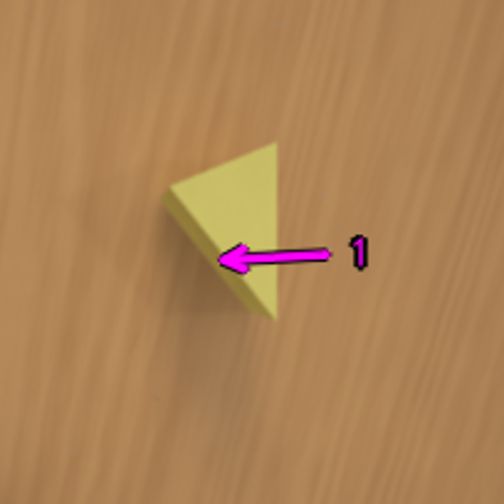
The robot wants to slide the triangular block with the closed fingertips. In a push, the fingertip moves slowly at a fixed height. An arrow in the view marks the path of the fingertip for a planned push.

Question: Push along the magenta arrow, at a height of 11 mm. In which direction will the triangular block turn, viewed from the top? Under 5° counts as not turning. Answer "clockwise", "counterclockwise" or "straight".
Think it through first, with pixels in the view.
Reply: The push goes from [326, 254] to [224, 260].
In the view, it goes mostly left.
The center of mass is at [229, 222]. Projected to the push's height, it's at [225, 223].
The push's line passes below the center of mass.
Pushing left, below the center of mass, turns it clockwise.
Answer: clockwise
